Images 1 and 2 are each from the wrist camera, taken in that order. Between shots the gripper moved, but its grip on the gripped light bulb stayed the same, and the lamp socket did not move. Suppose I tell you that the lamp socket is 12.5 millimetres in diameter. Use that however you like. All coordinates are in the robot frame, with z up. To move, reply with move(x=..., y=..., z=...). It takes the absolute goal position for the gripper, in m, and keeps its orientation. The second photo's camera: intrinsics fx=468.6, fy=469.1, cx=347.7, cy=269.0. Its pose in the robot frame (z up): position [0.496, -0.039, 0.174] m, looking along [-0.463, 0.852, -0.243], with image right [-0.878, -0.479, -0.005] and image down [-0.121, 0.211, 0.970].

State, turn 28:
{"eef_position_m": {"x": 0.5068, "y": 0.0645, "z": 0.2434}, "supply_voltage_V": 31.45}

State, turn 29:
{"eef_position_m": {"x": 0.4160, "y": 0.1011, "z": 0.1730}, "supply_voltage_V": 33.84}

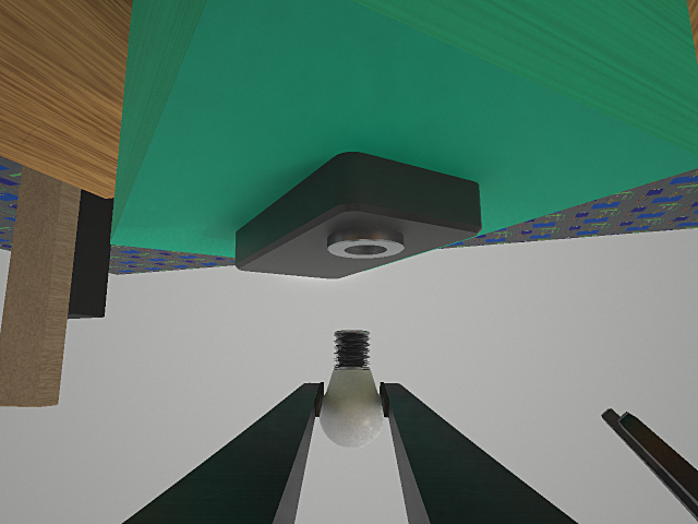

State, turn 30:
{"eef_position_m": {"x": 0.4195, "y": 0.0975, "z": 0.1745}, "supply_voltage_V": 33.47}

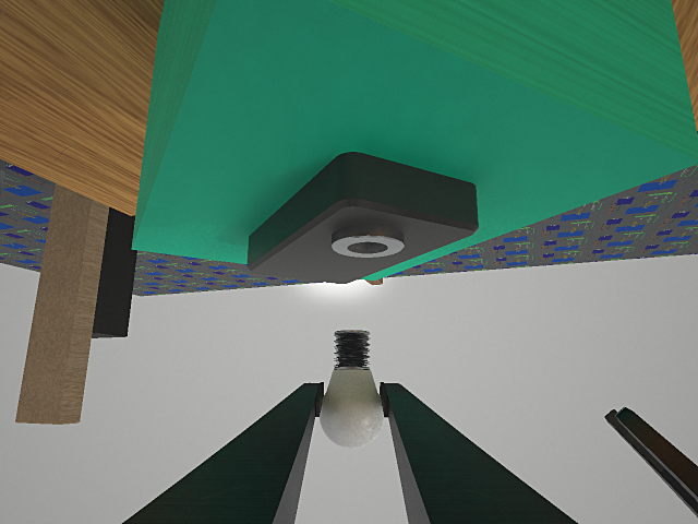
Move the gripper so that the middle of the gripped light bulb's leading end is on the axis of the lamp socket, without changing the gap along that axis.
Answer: move(x=0.4222, y=0.0831, z=0.1745)

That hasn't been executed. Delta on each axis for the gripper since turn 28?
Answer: {"x": -0.0873, "y": 0.0330, "z": -0.0689}
